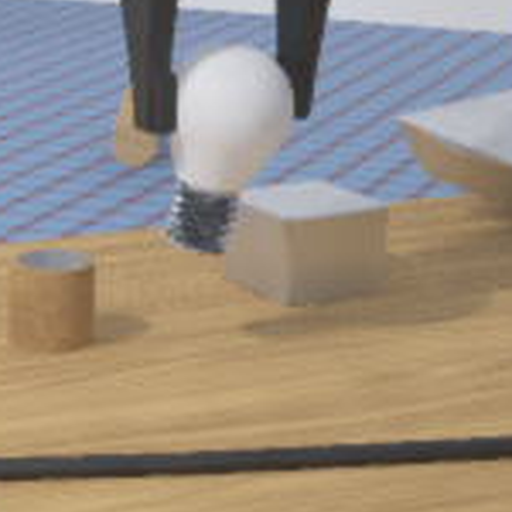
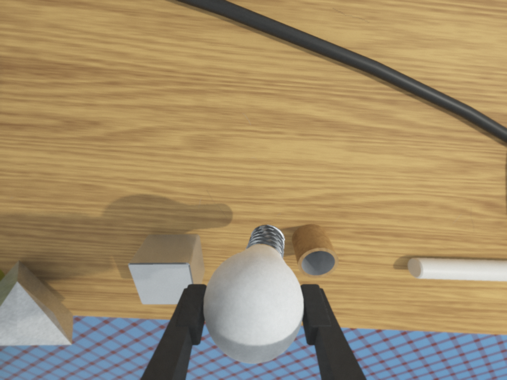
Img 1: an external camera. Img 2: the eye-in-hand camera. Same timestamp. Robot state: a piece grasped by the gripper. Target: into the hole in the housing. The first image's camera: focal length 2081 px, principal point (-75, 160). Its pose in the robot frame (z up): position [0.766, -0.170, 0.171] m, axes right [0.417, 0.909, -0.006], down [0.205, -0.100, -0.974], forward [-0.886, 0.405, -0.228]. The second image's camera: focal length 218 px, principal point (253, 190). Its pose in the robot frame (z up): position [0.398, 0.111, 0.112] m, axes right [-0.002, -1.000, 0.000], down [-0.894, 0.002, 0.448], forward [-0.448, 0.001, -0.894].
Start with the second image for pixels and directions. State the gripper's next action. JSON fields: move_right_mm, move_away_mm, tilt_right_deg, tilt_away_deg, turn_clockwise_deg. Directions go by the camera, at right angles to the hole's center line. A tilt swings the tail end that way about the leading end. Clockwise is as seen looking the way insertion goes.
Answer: {"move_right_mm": 22.4, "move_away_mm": 29.0, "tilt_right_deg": 9, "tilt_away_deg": 7, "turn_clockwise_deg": 0}
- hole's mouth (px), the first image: (51, 259)
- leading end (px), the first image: (194, 246)
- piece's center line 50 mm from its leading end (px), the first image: (239, 57)
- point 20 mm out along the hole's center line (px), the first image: (52, 184)
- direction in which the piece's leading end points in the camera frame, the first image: [-0.20, 0.96, 0.22]
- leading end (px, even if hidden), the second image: (267, 238)
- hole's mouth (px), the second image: (318, 263)
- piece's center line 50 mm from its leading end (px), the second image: (244, 339)
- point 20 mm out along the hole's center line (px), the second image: (329, 294)
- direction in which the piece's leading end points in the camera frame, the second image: [0.19, -0.37, 0.91]
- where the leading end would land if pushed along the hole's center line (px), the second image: (267, 231)
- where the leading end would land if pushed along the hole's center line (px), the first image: (193, 267)
